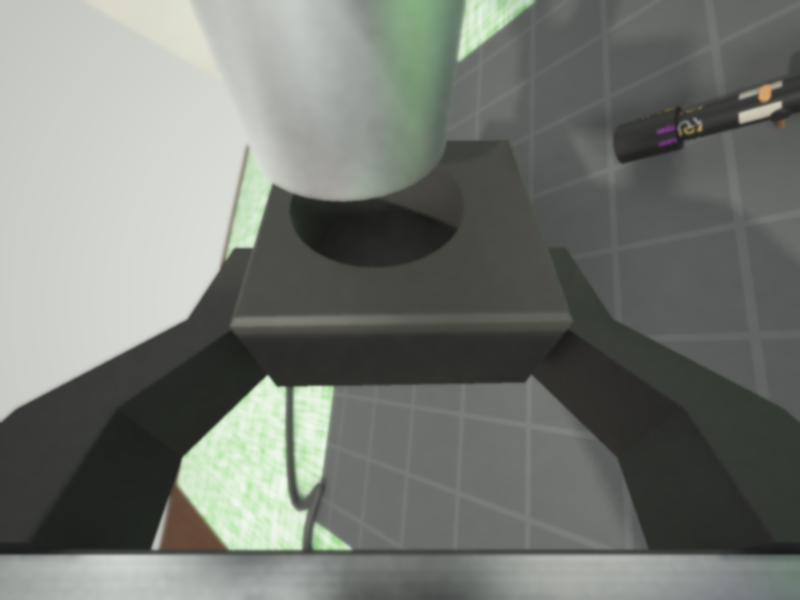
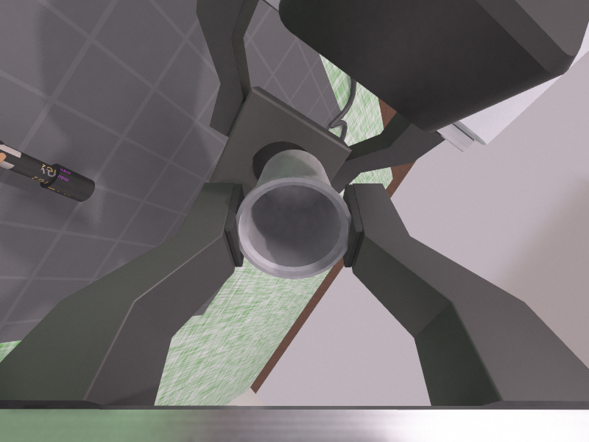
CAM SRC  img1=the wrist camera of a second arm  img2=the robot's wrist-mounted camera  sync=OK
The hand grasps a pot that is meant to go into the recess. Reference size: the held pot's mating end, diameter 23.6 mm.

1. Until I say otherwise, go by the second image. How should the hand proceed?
Move the pot 4.3 mm left and 2.7 mm away from the camera. Then guide it straight in.
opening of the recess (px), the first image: (377, 200)
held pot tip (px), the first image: (350, 137)
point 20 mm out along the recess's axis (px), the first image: (369, 62)
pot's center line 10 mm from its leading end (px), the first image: (338, 43)
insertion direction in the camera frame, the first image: [0.00, 0.57, 0.82]
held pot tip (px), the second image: (293, 182)
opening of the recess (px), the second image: (282, 176)
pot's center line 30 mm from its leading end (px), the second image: (293, 222)
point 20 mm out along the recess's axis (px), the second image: (280, 195)
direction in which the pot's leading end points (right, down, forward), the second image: [0.00, -0.48, 0.88]
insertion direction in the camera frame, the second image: [0.00, -0.48, 0.88]
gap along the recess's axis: 13.3 mm
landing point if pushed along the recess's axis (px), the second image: (293, 171)
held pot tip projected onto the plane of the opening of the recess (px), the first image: (360, 219)
